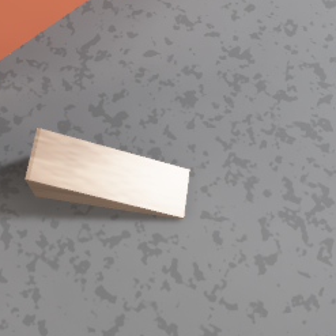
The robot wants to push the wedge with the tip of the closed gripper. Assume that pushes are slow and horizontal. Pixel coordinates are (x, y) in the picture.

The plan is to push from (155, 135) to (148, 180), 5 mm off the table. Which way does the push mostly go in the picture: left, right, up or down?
down

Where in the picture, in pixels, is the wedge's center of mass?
(92, 175)

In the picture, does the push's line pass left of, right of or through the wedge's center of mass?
Right of it

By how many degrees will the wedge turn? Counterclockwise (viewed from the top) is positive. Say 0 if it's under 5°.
-26
